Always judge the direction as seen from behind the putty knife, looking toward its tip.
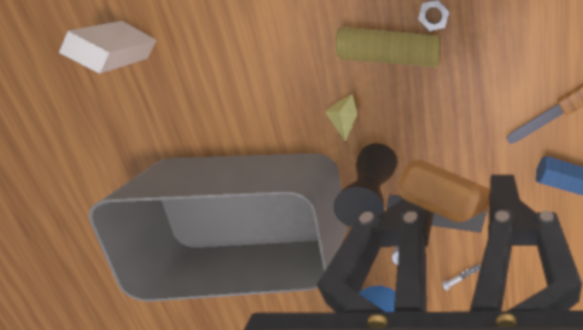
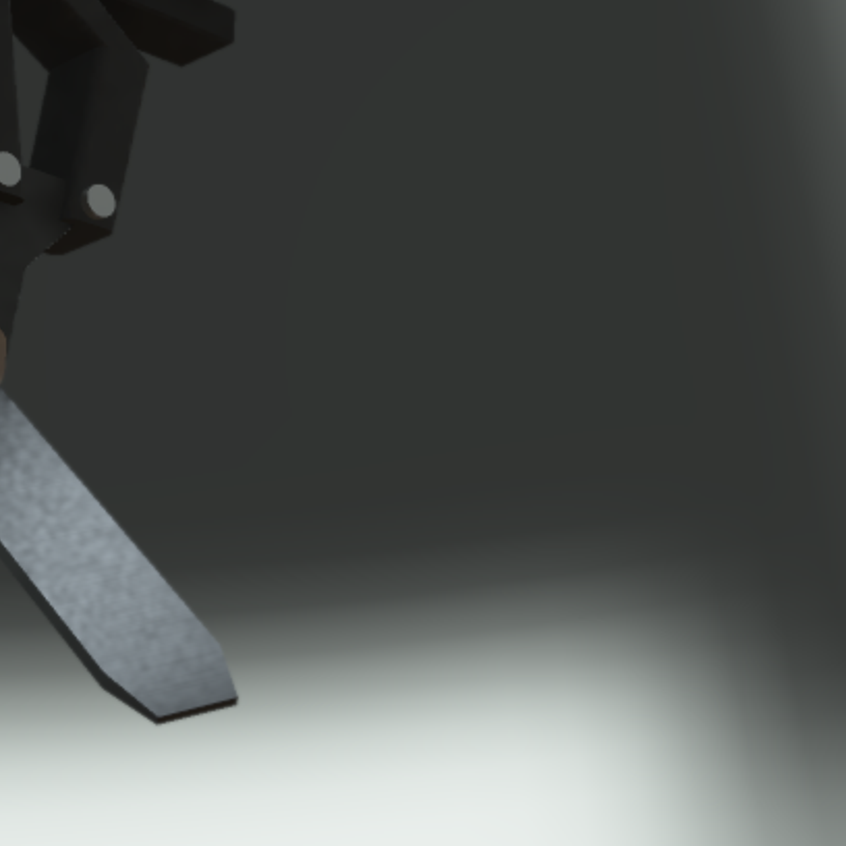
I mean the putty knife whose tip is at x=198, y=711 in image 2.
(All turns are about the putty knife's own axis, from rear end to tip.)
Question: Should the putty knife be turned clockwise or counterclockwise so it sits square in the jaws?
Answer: Counterclockwise

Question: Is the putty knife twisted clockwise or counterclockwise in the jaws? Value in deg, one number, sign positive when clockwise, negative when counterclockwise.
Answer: 23.9
